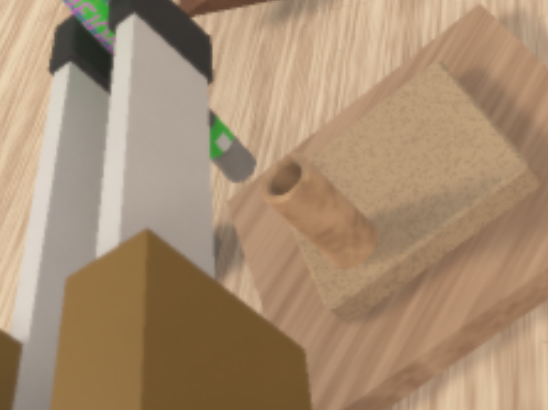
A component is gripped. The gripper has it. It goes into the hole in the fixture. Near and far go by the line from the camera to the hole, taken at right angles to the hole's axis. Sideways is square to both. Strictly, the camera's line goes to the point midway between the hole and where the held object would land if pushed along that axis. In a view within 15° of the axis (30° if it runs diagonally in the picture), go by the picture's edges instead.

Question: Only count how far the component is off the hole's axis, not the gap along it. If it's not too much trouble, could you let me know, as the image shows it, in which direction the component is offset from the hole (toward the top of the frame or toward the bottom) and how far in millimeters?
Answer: Toward the bottom of the frame, 5.1 mm
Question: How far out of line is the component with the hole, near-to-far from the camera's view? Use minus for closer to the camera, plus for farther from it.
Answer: +5.9 mm
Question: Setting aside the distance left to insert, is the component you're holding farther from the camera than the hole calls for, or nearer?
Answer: Farther
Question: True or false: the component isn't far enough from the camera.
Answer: False
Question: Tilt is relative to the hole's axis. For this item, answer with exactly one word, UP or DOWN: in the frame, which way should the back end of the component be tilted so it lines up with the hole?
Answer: DOWN
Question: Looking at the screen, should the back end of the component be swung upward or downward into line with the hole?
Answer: downward
